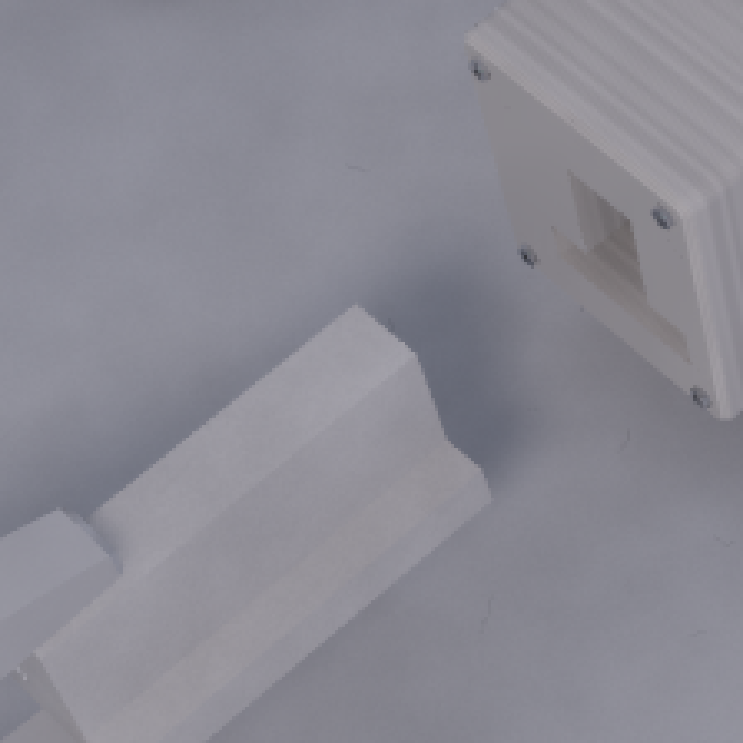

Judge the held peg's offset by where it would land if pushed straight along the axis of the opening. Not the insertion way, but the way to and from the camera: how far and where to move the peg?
4.0 mm closer to the camera
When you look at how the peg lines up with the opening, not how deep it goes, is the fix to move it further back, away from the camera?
No
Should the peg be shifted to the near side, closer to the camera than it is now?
Yes
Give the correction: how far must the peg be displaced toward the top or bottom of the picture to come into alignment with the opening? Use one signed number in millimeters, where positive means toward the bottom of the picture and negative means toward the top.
+4.1 mm
